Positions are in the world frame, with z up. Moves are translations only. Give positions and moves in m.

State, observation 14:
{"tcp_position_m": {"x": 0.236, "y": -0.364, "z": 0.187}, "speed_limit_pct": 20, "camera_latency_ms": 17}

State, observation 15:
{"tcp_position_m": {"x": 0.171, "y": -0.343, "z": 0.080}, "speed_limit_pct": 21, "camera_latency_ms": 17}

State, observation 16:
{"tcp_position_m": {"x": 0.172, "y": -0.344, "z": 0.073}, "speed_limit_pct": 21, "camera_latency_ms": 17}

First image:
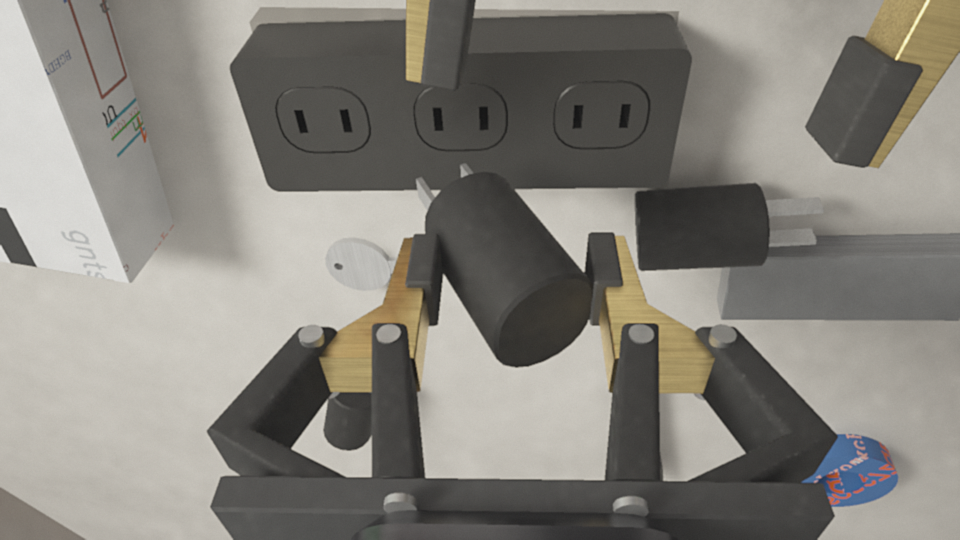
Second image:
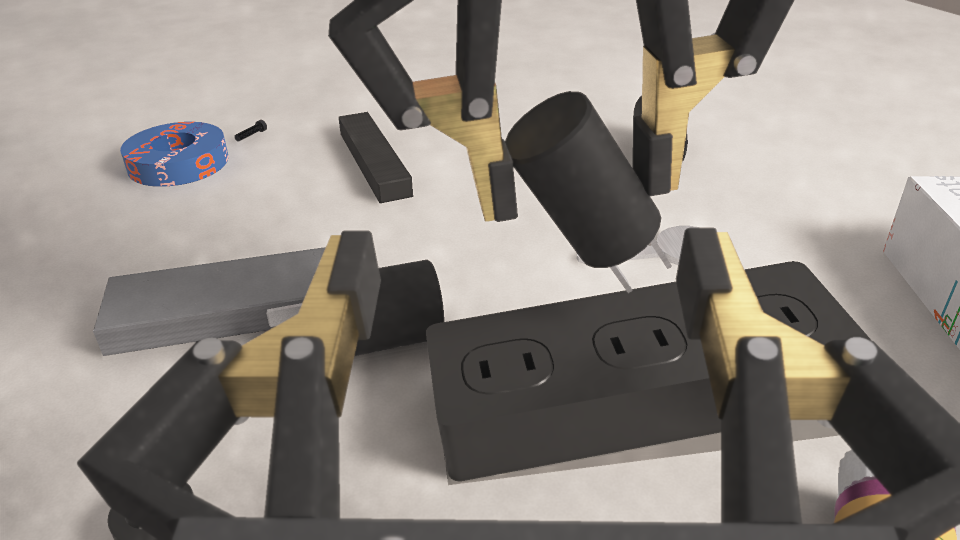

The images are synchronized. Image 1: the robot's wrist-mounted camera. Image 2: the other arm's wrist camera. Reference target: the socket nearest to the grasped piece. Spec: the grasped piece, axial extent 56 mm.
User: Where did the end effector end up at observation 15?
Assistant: {"x": 0.171, "y": -0.343, "z": 0.080}

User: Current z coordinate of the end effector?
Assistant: 0.073

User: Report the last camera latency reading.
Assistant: 17 ms

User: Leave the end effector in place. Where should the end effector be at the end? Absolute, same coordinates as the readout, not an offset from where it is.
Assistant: {"x": 0.172, "y": -0.344, "z": 0.073}
